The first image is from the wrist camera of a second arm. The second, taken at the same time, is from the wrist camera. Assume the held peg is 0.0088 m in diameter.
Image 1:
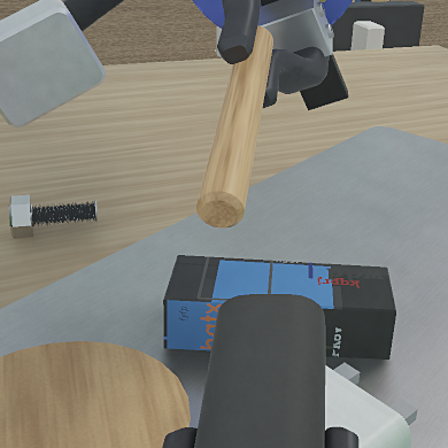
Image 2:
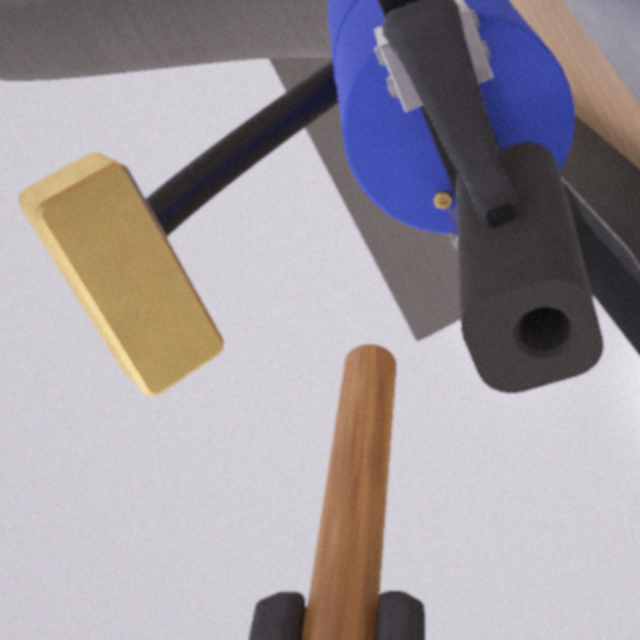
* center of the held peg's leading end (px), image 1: (219, 214)
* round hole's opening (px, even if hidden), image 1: (270, 343)
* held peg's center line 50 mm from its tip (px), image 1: (248, 78)
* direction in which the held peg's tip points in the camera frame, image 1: [-0.01, 0.60, -0.80]
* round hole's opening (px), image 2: (545, 331)
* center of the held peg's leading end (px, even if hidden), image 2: (371, 361)
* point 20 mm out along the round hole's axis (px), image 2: (557, 404)
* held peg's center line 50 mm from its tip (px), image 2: (343, 605)
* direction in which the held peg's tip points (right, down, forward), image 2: [0.00, -0.48, 0.88]
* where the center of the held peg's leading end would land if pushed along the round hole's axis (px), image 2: (373, 341)
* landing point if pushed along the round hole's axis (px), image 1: (215, 234)

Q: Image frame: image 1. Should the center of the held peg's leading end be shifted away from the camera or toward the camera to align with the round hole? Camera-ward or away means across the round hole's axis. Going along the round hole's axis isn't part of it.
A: away

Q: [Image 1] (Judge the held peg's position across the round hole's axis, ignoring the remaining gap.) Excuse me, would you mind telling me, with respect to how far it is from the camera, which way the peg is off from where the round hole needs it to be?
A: Too near the camera

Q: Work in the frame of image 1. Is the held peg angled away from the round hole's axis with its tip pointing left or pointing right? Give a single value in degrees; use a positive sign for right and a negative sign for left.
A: -1

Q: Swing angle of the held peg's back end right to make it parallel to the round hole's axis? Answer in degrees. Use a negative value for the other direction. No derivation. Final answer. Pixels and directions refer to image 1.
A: -1
